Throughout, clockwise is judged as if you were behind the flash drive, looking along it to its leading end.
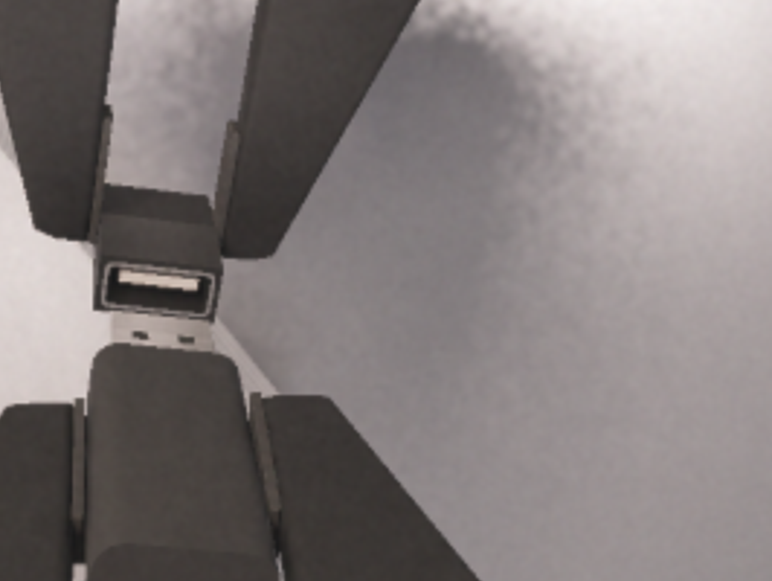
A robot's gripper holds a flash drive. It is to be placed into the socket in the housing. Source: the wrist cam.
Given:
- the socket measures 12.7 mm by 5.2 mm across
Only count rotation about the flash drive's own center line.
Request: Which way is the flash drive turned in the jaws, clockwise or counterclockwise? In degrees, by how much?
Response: clockwise, 9°
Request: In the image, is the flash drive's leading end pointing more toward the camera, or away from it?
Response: away
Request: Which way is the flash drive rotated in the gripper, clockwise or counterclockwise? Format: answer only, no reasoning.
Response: clockwise
